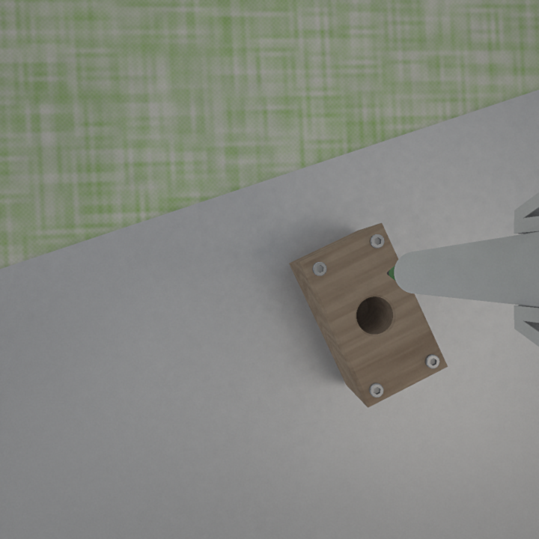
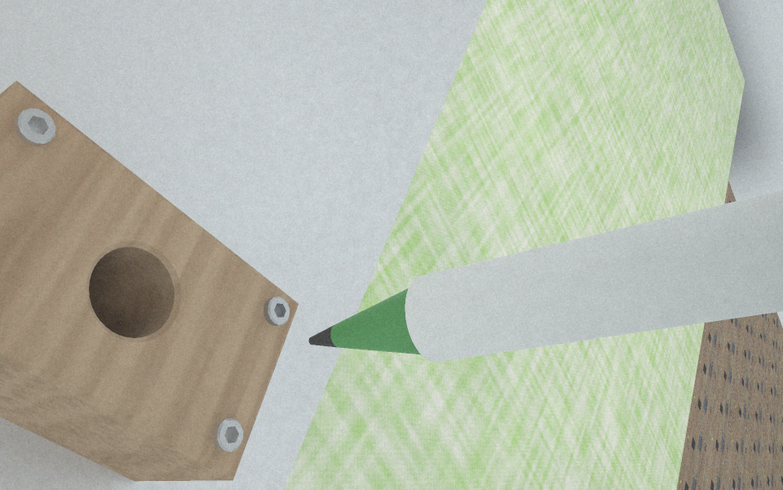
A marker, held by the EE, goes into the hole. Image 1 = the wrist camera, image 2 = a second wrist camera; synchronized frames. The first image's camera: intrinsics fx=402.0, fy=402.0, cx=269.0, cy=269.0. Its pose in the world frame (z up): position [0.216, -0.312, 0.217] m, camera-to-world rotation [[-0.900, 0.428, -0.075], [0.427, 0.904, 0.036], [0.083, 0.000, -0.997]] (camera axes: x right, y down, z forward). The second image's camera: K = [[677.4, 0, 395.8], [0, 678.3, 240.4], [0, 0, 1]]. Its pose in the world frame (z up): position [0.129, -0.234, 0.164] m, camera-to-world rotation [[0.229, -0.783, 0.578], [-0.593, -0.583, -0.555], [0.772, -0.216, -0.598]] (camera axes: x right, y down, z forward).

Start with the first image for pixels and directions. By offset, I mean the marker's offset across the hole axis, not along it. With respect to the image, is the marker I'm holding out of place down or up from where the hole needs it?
up

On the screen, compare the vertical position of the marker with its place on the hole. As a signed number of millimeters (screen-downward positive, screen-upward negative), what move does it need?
+15.3 mm

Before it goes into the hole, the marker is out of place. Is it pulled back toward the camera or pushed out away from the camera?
Pulled back

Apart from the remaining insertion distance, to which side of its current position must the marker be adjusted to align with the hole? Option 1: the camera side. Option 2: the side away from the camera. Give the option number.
2

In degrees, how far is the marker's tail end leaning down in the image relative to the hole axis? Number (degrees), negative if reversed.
-1

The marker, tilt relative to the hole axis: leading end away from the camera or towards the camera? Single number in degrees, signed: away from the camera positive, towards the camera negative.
3
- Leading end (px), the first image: x=388, y=273
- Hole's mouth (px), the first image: x=375, y=315
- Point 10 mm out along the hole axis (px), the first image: x=385, y=318
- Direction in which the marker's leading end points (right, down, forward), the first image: [-0.04, 0.02, 1.00]
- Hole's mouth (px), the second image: x=136, y=291
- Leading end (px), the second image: x=311, y=340
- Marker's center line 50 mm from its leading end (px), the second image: x=658, y=274
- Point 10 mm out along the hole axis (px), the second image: x=173, y=279
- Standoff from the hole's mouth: 24.7 mm
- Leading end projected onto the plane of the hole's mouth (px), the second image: x=209, y=359
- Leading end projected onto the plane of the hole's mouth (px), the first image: x=363, y=272

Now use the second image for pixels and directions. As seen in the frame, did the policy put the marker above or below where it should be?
Below

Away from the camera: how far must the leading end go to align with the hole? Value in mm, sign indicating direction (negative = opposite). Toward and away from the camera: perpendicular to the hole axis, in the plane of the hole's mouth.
-10.2

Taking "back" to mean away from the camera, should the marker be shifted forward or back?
forward
